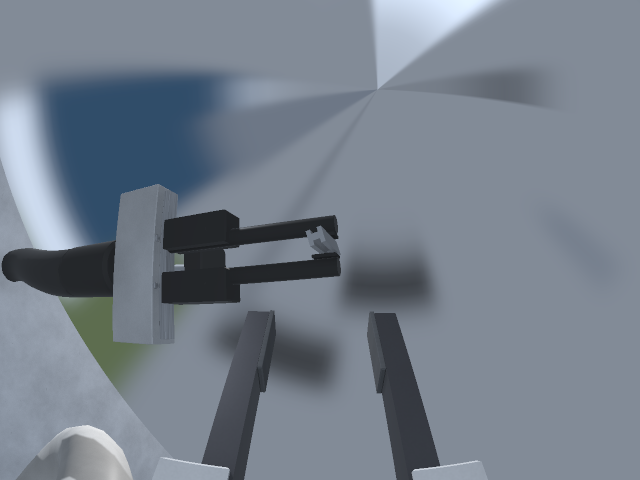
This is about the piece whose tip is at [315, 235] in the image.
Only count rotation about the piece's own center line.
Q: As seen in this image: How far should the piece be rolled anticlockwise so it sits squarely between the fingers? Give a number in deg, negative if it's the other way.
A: -13.8
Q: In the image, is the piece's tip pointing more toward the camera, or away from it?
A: Toward
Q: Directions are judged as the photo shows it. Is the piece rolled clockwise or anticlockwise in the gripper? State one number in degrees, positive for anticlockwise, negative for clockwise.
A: +13.8
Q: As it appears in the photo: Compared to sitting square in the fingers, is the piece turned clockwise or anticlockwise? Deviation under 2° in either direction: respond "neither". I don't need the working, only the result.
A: Anticlockwise
